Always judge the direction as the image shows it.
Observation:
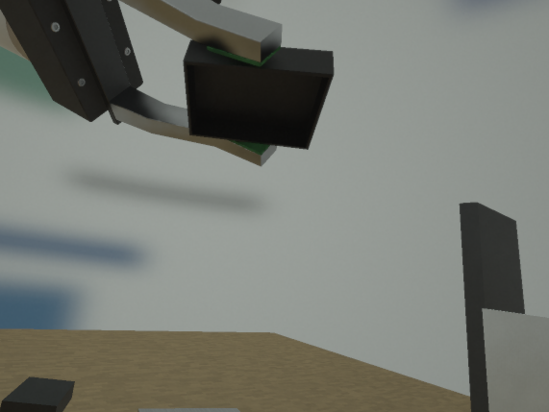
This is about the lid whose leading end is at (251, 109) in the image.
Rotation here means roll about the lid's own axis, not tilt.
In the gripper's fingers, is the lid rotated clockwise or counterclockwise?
Clockwise
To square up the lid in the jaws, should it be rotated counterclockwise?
Yes
